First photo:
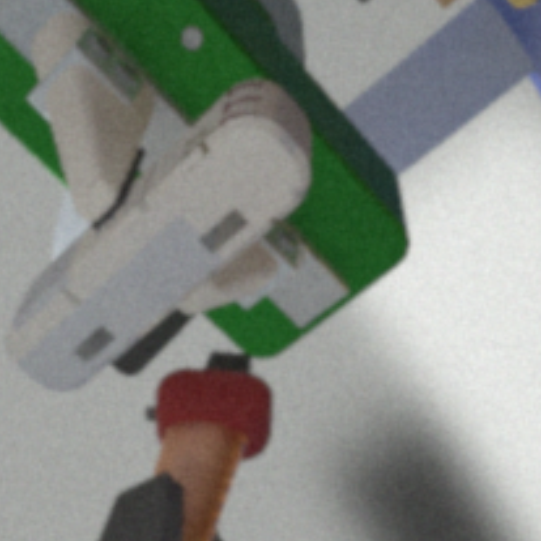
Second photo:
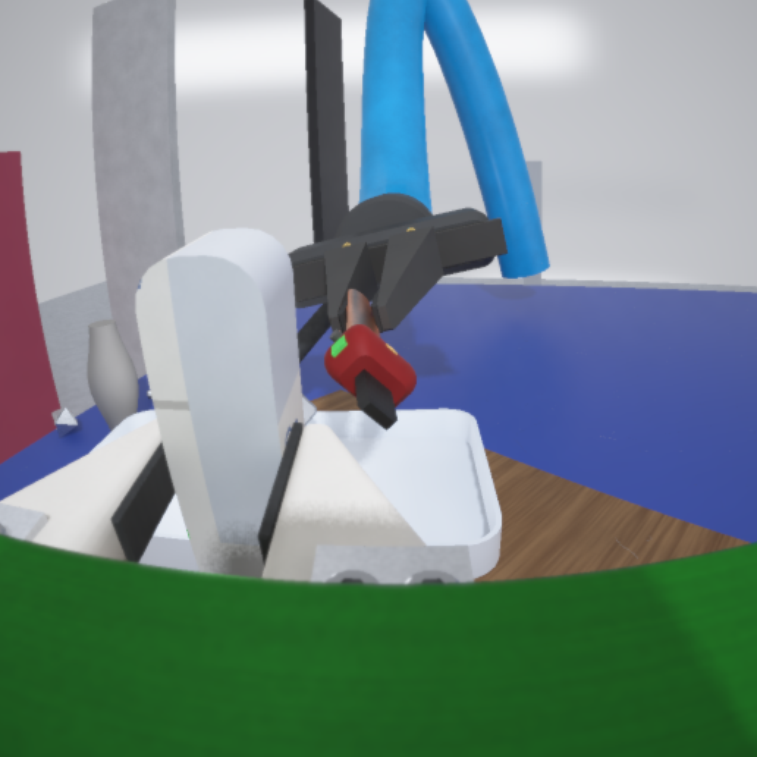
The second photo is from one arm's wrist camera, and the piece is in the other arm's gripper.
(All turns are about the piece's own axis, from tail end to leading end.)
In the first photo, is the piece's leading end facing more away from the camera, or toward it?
Away
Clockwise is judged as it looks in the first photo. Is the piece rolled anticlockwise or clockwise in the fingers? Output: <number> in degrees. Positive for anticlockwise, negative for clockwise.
-30.8
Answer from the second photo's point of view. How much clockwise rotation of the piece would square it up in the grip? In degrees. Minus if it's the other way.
30.8
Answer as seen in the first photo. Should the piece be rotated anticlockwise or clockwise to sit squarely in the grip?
Anticlockwise
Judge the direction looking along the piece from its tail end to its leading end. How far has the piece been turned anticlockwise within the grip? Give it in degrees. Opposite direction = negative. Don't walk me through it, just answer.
-30.8
